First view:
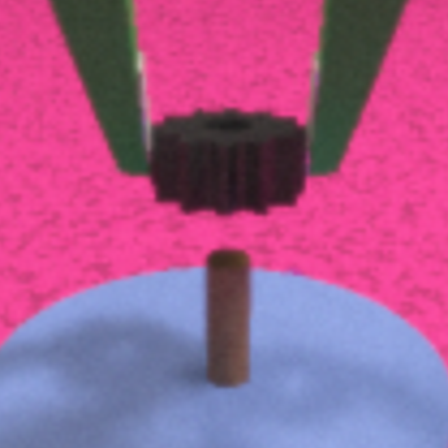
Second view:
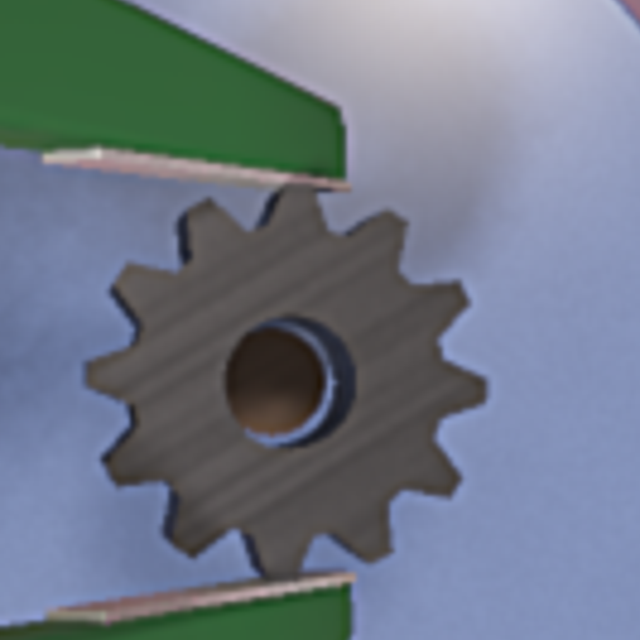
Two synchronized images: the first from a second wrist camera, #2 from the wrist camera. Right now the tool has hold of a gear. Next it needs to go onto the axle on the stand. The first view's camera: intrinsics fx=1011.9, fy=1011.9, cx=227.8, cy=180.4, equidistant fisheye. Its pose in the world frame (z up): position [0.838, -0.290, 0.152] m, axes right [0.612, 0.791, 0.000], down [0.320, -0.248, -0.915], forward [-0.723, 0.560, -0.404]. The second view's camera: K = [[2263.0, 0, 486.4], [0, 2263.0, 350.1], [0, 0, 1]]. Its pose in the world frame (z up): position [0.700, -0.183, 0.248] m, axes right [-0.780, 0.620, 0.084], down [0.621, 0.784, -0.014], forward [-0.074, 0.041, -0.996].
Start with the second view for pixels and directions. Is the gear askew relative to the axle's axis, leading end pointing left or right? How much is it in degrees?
left, 6°

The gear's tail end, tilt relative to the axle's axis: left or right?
right
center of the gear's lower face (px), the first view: (228, 193)
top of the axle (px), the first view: (228, 258)
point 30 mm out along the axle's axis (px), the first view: (228, 111)
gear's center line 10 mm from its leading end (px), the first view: (228, 141)
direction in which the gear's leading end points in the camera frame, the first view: [0.00, 0.95, 0.30]
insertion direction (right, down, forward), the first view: [0.00, 0.91, 0.40]
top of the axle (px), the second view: (272, 382)
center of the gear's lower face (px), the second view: (272, 382)
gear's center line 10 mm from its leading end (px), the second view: (286, 382)
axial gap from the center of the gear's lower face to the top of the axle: 1.4 cm
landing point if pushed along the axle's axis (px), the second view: (273, 382)
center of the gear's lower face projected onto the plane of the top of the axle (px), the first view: (228, 258)
